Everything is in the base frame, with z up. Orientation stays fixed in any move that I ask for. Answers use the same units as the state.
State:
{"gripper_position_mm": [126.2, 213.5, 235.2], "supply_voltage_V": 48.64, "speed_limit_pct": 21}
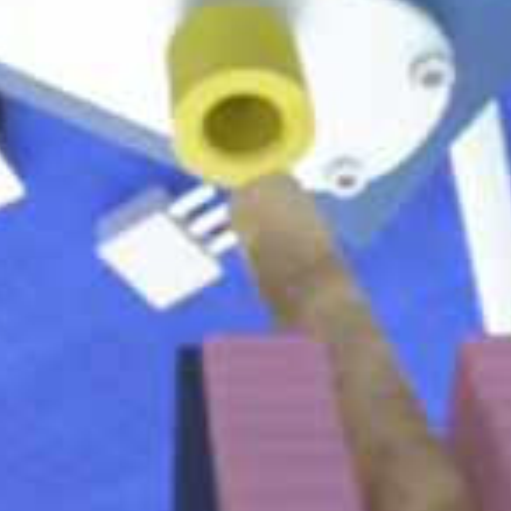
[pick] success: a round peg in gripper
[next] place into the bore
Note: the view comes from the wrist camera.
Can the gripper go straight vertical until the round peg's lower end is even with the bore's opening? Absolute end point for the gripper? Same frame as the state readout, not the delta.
[126.2, 213.5, 223.0]

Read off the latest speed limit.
21%
